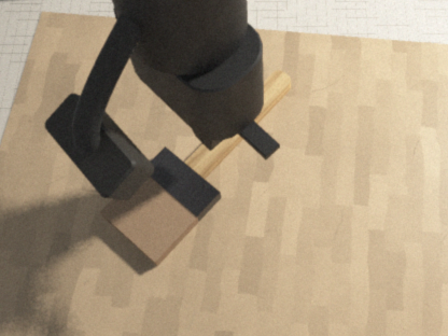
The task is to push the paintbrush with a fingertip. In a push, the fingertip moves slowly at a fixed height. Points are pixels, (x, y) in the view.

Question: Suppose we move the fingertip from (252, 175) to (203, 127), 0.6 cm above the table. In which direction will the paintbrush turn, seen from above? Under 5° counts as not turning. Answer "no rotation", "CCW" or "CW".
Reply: CCW
